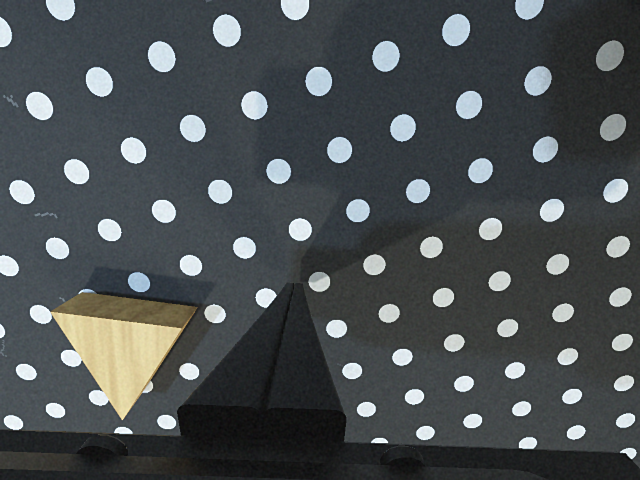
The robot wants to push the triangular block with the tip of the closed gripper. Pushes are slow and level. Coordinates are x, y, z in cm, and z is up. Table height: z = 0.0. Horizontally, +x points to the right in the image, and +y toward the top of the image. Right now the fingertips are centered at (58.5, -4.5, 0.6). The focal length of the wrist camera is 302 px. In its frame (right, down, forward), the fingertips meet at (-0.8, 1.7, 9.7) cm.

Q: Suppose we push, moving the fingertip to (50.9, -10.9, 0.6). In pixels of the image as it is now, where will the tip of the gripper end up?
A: (102, 442)

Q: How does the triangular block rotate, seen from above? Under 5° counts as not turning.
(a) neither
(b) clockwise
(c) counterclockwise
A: a

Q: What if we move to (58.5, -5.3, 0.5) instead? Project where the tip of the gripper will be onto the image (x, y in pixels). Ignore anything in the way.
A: (295, 313)
